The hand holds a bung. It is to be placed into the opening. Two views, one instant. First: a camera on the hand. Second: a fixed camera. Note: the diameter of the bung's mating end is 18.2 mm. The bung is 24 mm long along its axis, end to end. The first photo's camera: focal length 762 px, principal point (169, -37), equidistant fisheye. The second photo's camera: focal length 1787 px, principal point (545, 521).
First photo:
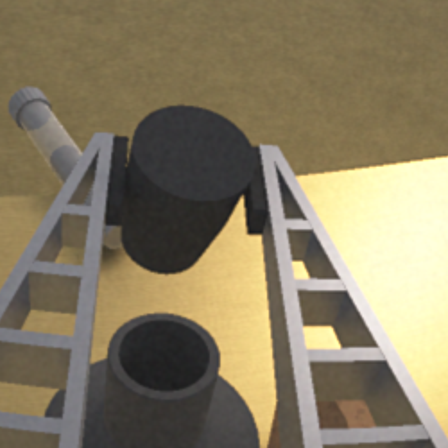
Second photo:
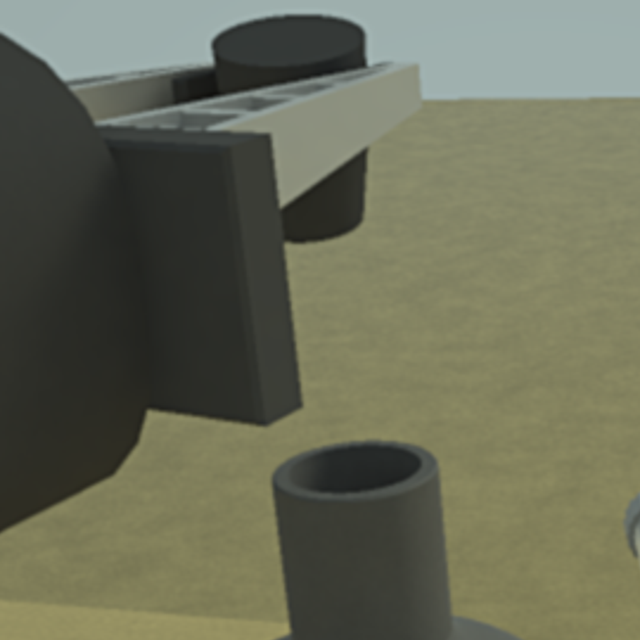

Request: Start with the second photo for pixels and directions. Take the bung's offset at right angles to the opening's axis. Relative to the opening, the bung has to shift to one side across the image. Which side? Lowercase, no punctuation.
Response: right
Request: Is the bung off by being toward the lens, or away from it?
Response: Away from the lens, 2.3 mm.
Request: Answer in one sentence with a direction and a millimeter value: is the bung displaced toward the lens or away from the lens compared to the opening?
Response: It is displaced 2.3 mm away from the lens.
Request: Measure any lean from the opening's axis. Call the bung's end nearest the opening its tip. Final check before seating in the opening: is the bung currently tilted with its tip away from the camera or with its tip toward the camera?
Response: It is tilted with its tip 11° away from the camera.
